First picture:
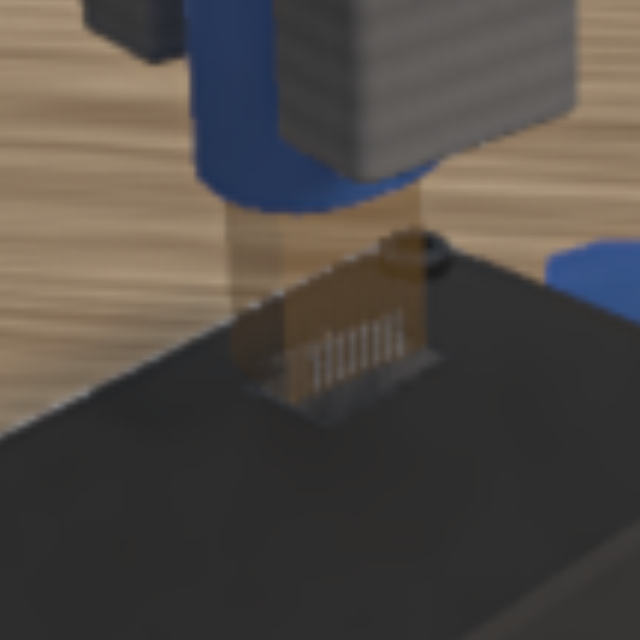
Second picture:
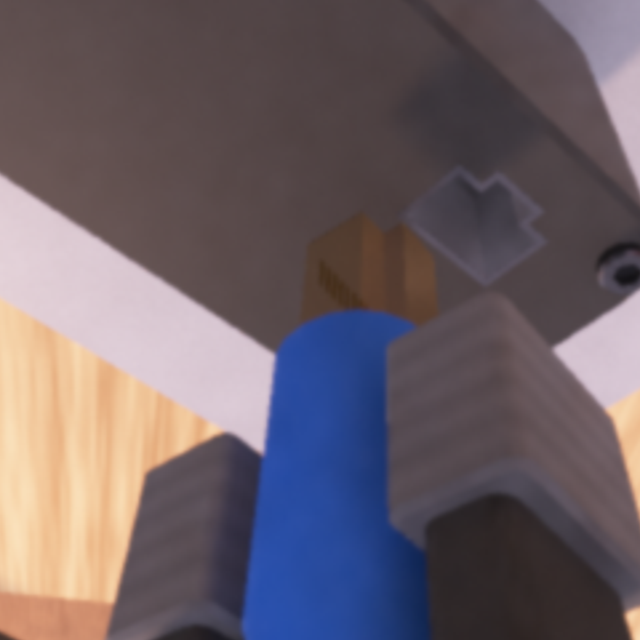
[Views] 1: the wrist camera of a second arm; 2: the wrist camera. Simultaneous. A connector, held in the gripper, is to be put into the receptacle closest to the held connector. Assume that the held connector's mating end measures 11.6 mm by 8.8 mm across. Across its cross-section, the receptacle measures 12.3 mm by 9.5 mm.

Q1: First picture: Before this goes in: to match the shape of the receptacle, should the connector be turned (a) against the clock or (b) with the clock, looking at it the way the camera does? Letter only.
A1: a

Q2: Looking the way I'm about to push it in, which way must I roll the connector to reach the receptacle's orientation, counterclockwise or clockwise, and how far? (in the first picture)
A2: Counterclockwise, 9°.

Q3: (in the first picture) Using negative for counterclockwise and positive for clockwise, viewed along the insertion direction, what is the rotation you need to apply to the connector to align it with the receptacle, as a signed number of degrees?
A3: -9°

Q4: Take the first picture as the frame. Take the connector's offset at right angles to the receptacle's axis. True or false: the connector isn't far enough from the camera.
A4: True

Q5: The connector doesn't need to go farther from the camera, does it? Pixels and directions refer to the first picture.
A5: Yes, it does.

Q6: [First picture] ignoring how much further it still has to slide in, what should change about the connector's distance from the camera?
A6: make it farther

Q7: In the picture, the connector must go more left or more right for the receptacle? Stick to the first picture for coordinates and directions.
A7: More right

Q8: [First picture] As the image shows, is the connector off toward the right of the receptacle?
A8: No
